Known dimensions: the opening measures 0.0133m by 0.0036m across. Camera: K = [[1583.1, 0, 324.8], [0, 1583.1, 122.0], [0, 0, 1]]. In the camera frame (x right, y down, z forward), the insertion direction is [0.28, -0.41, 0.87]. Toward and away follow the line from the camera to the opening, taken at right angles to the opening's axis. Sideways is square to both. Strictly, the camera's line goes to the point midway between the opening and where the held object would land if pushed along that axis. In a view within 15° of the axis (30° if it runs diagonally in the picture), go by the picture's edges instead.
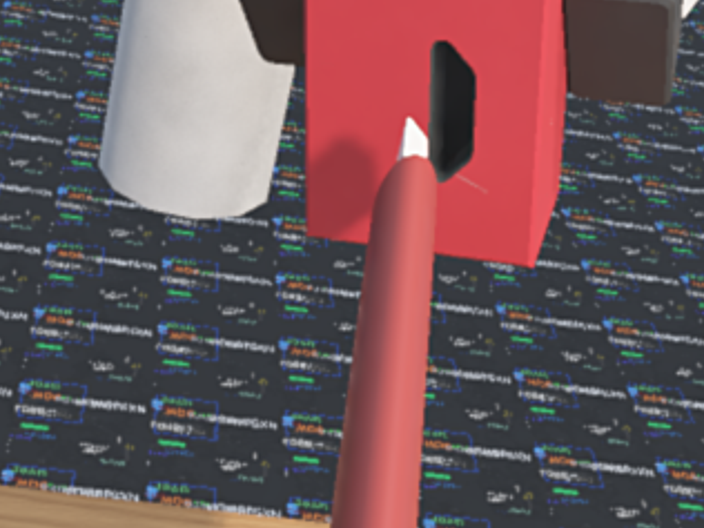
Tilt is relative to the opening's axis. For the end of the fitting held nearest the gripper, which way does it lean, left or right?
right
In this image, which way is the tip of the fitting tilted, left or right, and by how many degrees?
Left, 15 degrees
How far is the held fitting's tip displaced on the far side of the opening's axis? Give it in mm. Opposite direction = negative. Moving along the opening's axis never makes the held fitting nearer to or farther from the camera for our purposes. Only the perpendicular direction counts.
5
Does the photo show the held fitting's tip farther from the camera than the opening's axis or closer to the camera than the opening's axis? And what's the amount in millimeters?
Farther, 5 mm
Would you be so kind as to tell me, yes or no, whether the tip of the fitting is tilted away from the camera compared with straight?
No
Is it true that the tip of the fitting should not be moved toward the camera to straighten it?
Yes
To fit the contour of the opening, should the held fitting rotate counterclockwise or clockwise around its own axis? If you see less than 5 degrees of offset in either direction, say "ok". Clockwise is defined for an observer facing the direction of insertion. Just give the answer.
Counterclockwise
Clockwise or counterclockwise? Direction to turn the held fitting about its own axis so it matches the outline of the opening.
Counterclockwise
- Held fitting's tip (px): [407, 167]
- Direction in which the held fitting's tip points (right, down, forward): [0.11, -0.66, 0.75]
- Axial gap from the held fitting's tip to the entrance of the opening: 4 mm
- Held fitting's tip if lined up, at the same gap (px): [443, 131]
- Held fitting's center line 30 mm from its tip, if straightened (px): [309, 353]
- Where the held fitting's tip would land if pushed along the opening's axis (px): [416, 149]
